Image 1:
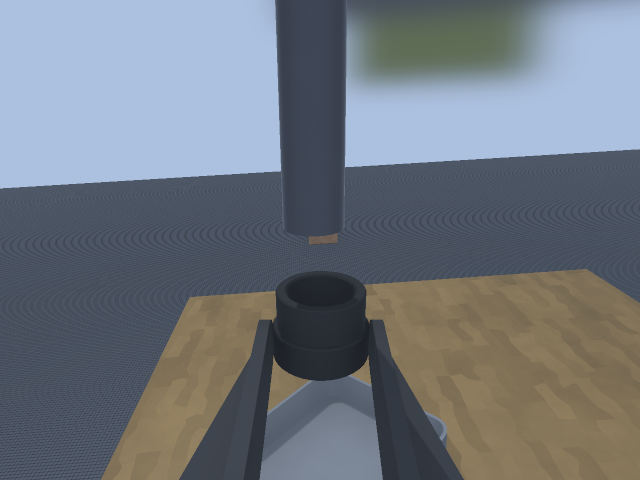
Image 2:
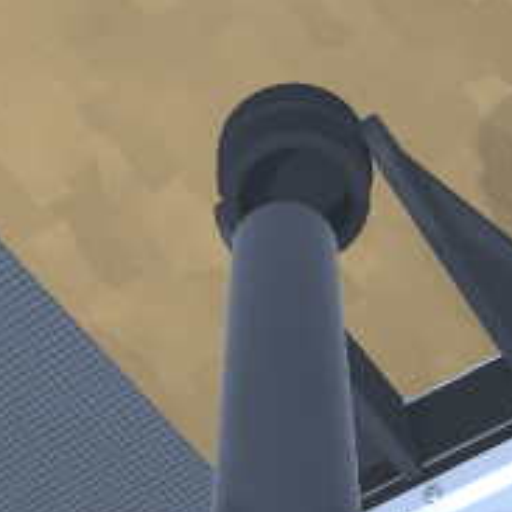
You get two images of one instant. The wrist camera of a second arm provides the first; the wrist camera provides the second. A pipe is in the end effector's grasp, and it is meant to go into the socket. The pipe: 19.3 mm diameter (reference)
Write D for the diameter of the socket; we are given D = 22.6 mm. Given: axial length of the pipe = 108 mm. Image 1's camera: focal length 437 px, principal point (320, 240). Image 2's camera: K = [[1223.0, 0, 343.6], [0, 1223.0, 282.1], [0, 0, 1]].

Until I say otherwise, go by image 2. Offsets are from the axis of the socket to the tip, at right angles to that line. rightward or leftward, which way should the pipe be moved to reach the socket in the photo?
rightward
